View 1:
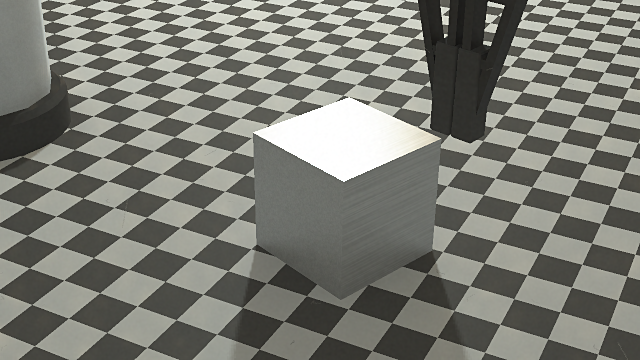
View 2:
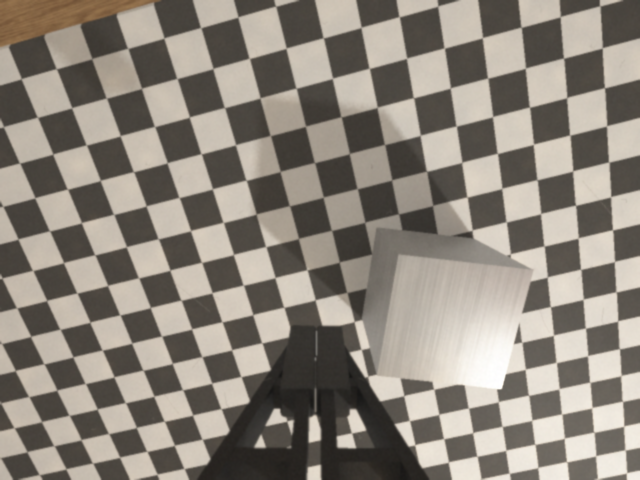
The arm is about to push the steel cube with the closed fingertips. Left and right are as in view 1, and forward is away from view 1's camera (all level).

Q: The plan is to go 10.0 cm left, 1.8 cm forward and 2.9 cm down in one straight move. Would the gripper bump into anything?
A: No
